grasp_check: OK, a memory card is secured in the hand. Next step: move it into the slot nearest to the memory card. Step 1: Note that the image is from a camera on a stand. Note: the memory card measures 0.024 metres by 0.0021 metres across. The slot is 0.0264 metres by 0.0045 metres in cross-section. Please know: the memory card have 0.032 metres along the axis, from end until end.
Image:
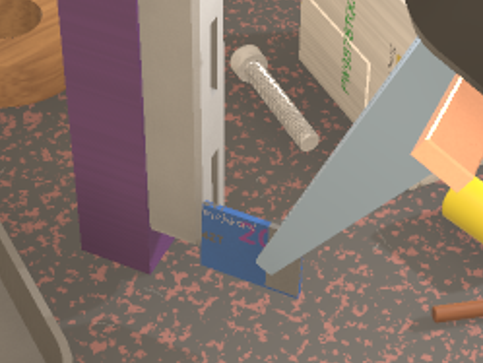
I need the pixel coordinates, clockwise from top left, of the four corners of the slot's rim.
(218, 147), (218, 211), (212, 220), (211, 157)

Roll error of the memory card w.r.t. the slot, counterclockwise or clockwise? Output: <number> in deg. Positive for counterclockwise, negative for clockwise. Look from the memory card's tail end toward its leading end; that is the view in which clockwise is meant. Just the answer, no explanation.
-4.7

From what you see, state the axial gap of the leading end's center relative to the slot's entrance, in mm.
1.2 mm

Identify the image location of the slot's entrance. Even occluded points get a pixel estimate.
(215, 184)

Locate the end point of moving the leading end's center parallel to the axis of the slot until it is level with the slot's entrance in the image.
(199, 231)

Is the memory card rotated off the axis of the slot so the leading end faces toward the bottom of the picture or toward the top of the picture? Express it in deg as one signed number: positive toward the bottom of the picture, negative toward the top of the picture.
0.0

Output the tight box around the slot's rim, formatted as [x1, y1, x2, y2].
[211, 147, 218, 220]

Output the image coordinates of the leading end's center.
(202, 232)

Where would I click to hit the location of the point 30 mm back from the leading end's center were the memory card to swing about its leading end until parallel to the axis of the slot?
(295, 264)

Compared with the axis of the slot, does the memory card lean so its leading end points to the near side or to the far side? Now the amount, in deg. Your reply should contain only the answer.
0.0°

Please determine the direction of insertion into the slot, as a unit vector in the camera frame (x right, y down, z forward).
[-0.90, -0.25, 0.35]

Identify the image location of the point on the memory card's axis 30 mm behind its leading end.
(295, 264)
